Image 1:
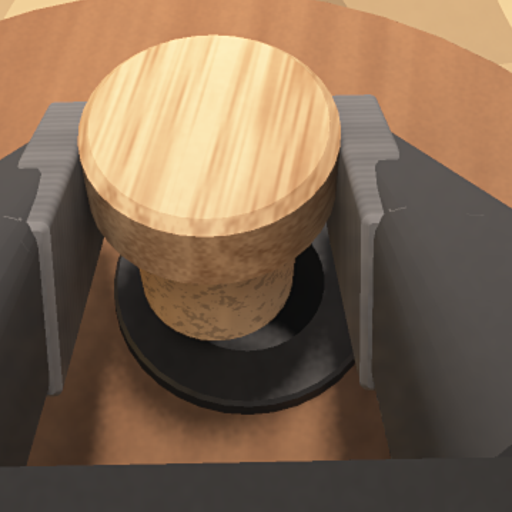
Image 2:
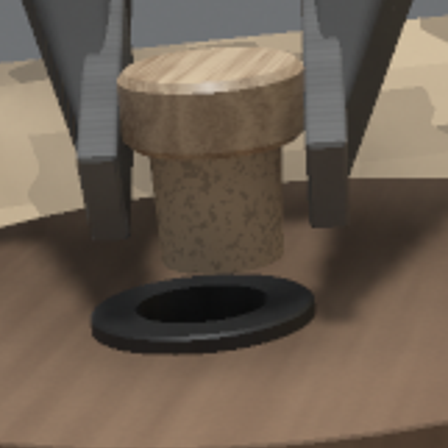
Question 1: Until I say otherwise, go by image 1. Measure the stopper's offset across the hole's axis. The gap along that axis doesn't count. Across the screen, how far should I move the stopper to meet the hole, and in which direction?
2.9 mm to the right
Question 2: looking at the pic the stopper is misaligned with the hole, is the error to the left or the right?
to the left
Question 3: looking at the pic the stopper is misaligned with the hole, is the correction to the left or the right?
to the right
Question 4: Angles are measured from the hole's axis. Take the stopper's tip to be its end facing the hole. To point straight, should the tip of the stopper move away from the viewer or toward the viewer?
away
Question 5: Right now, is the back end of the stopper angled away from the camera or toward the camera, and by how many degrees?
Away from the camera, 2 degrees
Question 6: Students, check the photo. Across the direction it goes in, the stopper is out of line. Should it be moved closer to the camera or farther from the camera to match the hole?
Farther
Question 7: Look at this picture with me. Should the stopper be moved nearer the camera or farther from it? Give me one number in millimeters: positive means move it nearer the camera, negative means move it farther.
-2.4 mm
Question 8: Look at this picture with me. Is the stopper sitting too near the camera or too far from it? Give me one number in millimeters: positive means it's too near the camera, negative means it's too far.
+2.4 mm
